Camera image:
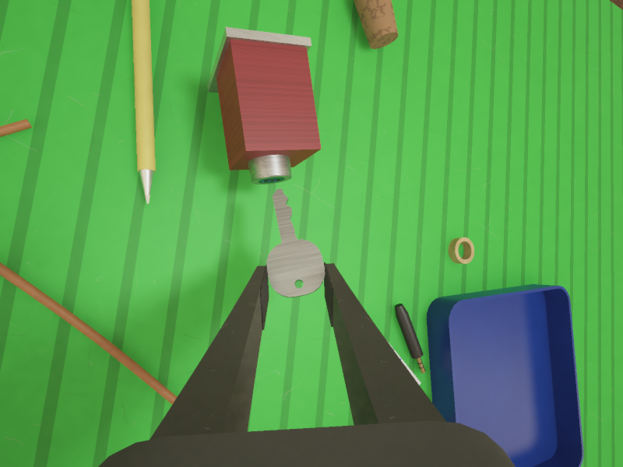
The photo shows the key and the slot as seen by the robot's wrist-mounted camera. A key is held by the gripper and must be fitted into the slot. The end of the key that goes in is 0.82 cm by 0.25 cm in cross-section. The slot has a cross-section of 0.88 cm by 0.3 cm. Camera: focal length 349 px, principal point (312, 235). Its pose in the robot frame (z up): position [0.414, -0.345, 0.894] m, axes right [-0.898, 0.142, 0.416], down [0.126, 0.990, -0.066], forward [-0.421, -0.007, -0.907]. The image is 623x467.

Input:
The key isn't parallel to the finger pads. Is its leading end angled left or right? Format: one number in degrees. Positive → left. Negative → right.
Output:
10
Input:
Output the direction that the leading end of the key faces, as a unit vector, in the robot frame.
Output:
[-0.05, -0.96, -0.29]
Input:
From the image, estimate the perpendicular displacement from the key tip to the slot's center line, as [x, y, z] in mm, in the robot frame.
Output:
[0.0, 0.0, -9.3]
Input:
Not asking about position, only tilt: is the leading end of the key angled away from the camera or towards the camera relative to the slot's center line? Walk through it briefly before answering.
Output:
If it were straight, the key would be seen about 82° from end-on
It's seen about 65° from end-on
Its tail end leans 82 - 65 = 17° towards the camera, so its leading end points away from the camera
Answer: Away
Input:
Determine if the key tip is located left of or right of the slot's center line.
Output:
Right
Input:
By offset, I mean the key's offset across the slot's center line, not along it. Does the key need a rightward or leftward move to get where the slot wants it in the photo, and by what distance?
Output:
Leftward, 3.2 mm
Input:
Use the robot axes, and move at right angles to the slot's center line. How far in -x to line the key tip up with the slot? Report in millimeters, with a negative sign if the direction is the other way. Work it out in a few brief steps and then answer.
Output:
Move right ≈ -3.2 mm, along [-0.94, 0.00, 0.34]
Move away from the camera ≈ 8.7 mm, along [-0.34, 0.00, -0.94]
x: -3.2 × -0.94 + 8.7 × -0.34 = 0.0 mm
Answer: 0.0
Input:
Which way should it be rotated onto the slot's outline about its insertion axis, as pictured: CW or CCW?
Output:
CW
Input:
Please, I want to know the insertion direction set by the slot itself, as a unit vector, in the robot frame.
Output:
[0.00, -1.00, 0.00]
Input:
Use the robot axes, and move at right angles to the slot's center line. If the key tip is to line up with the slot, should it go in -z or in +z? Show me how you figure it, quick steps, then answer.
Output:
Move right ≈ -3.2 mm, along [-0.94, 0.00, 0.34]
Move away from the camera ≈ 8.7 mm, along [-0.34, 0.00, -0.94]
z: -3.2 × 0.34 + 8.7 × -0.94 = -9.3 mm
Answer: -z
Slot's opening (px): (271, 180)
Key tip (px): (279, 189)
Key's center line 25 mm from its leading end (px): (289, 236)
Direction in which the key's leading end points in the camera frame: [-0.21, -0.93, 0.29]
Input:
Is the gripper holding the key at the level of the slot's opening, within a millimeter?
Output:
No
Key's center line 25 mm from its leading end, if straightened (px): (286, 239)
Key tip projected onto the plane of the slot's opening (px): (277, 176)
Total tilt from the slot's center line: 17°
